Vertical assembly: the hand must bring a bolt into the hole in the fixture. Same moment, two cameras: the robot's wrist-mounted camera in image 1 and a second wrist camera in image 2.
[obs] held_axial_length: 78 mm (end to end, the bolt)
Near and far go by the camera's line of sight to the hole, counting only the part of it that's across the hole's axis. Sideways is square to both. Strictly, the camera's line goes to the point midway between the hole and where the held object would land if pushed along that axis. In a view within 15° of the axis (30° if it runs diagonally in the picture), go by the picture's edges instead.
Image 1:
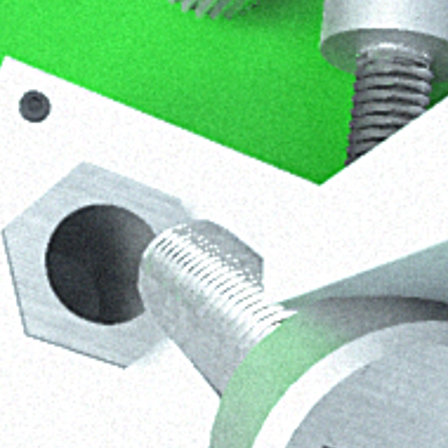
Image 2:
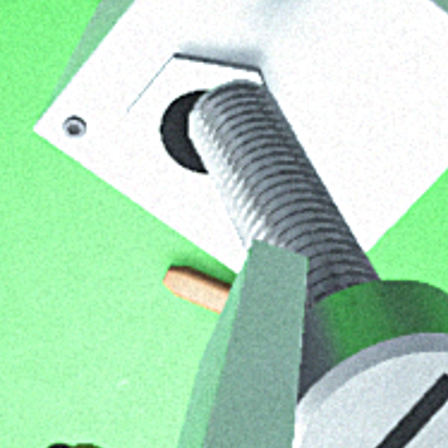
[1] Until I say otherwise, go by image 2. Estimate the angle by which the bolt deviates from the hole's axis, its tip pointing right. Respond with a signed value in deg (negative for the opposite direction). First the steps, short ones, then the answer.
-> Tip at (233, 117)
50 mm back along its center line: (329, 299)
If it were straight, that would be at (203, 265)
The difference has a component of 132.0 px right
At about 7.26 px/mm, that's 132.0 / 7.26 = 18.2 mm
Its back end leans asin(18.2 / 50) = 21° that way, so its tip points left
Final answer: -21
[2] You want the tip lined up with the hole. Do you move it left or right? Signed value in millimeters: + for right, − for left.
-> -4.0
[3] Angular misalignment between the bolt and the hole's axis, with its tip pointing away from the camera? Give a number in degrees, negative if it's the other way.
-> -4
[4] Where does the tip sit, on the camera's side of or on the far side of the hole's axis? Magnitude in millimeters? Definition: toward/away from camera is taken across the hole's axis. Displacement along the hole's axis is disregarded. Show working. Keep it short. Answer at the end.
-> Image 2: tip at (233, 117), hole at (206, 132)
Image 1: tip at (194, 275), hole at (106, 264)
Let g be the gap along the axis, d the offset away from image 2's camera, and s the offset to the right in image 2
s ≈ 4.0 mm
In image 2 it looks -3.5 mm out along the axis: 0.42 g + 0.91 d - 0.02 s = -3.5
In image 1 it looks 8.8 mm out along the axis: 0.25 g - 0.86 d - 0.45 s = 8.8
Solving: g = 11.4 mm, d = -9.0 mm
Final answer: 9.0 mm to the camera's side
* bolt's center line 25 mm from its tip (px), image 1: (245, 327)
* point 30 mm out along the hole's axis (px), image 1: (158, 228)
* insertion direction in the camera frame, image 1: [-0.36, 0.00, 0.93]
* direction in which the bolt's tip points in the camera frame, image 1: [-0.33, -0.37, 0.87]
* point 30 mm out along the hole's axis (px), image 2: (187, 210)
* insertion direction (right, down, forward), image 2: [-0.02, -0.47, 0.88]
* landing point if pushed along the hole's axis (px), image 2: (239, 92)
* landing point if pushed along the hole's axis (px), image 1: (172, 286)
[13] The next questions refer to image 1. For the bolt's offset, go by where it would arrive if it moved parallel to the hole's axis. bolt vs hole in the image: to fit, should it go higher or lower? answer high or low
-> high
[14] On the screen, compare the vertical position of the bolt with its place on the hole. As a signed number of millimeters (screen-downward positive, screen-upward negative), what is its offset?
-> +7.3 mm
